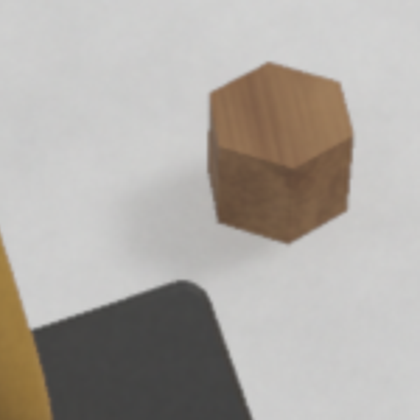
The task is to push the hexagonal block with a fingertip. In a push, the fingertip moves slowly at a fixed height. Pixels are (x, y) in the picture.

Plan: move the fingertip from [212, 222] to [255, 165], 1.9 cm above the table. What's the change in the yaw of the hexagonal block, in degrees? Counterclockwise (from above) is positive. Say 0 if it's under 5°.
0
